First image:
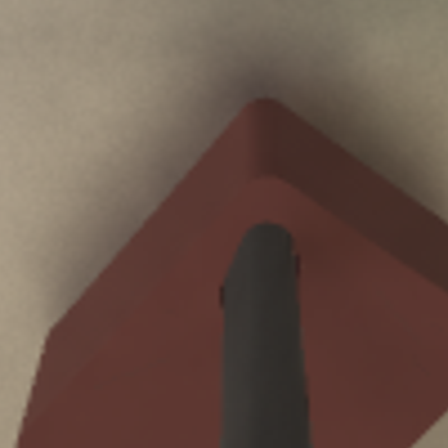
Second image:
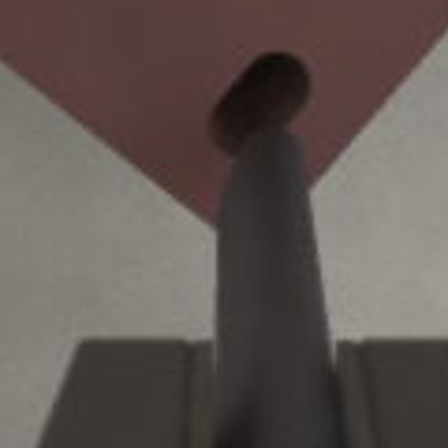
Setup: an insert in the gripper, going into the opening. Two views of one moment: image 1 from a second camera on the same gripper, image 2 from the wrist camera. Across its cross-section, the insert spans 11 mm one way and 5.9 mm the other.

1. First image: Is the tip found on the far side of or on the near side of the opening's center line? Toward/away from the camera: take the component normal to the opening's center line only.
Near side
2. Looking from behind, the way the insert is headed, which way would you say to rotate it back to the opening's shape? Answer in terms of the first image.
Clockwise.
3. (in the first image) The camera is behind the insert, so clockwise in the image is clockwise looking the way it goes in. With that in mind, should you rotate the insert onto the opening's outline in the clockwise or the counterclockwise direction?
Rotate it in the clockwise direction.
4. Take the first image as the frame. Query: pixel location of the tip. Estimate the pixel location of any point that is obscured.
[258, 264]
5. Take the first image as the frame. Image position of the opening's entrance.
[259, 281]
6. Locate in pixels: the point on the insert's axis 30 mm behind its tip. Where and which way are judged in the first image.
[263, 404]
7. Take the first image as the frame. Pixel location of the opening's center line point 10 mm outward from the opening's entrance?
[261, 321]
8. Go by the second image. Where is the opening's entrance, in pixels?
[259, 106]
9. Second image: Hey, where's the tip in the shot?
[260, 183]
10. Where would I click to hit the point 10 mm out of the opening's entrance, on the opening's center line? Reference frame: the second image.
[260, 134]
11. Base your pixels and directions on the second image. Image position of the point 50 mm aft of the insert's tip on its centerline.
[273, 415]
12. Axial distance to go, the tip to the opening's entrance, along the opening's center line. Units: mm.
6.6 mm
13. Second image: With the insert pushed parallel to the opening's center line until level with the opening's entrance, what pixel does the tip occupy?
[259, 162]
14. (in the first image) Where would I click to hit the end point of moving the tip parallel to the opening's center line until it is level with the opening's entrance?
[258, 240]
